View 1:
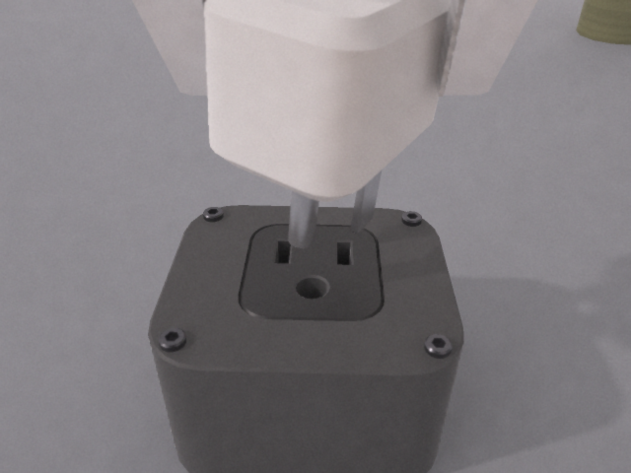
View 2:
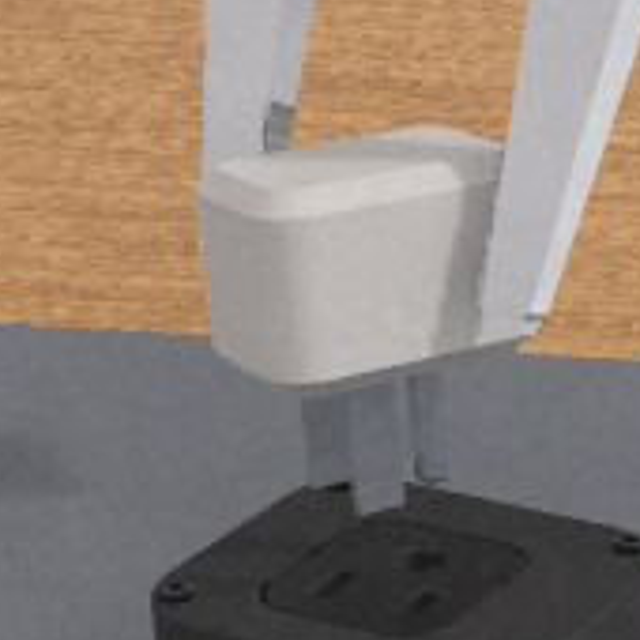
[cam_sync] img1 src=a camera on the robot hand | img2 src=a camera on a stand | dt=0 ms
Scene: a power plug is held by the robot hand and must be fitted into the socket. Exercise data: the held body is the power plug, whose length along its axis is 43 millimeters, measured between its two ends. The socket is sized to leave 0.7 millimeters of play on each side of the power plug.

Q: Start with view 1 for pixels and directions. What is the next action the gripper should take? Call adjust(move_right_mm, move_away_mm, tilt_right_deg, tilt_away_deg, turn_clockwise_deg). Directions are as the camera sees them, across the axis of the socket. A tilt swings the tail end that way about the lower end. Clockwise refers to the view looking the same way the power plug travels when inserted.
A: adjust(-1.0, 1.9, -5, 2, -30)
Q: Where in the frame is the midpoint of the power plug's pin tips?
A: (318, 225)
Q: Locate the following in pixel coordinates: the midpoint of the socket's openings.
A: (312, 267)
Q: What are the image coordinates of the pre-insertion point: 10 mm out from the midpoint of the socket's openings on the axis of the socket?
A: (313, 226)
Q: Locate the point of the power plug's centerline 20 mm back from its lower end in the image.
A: (329, 128)
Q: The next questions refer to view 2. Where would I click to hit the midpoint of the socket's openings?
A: (396, 576)
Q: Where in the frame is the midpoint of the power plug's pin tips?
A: (393, 488)
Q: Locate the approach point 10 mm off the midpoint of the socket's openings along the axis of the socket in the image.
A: (393, 505)
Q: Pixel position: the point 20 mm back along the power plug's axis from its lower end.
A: (378, 337)
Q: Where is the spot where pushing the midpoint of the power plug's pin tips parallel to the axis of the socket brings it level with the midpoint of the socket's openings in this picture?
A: (397, 569)
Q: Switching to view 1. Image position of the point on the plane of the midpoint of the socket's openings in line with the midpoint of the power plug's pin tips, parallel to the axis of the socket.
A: (317, 273)
